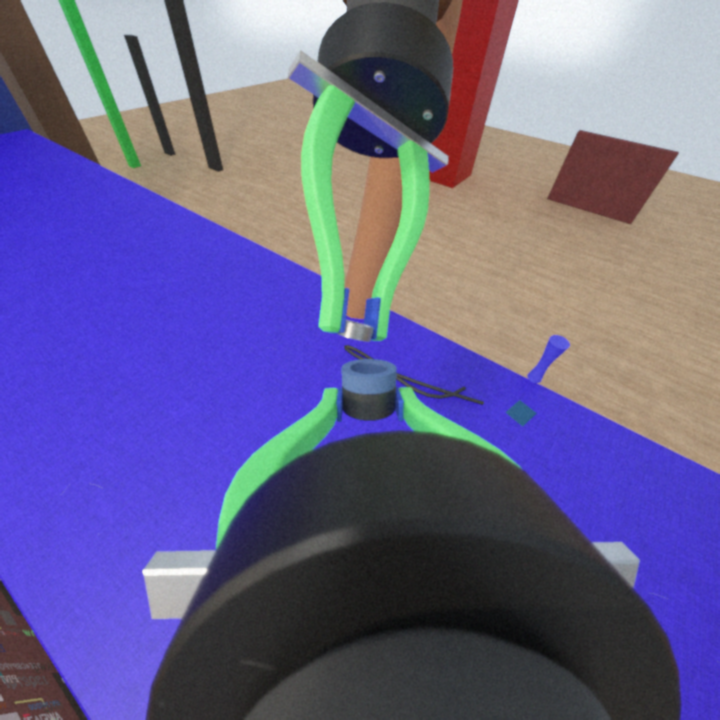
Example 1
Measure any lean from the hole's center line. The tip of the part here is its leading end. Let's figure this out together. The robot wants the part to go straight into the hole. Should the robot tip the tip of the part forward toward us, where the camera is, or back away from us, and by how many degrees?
Back away from us, 9 degrees.
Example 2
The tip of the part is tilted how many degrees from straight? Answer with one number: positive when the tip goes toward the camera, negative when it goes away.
+9°
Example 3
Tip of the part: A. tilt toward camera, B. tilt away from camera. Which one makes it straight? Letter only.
B
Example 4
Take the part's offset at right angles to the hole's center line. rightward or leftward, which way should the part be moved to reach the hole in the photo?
rightward
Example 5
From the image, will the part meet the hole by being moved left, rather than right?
No
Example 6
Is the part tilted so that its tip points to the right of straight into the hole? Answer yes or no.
no
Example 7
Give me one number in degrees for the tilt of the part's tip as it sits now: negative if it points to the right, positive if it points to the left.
+15°
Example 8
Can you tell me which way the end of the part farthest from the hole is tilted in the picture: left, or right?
Right
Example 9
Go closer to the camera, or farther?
Closer.
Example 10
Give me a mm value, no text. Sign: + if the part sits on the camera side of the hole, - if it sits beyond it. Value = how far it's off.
-12.1
